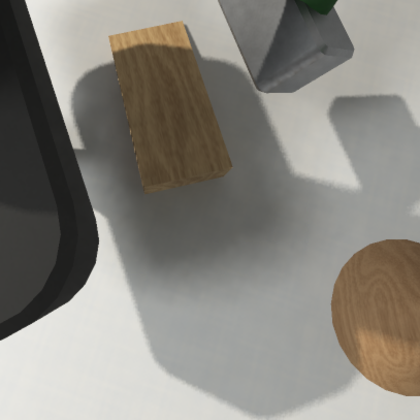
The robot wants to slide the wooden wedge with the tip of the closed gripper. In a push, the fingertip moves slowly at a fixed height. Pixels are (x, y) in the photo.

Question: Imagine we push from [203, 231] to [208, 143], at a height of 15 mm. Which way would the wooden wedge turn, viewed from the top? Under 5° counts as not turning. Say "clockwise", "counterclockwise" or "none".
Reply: counterclockwise
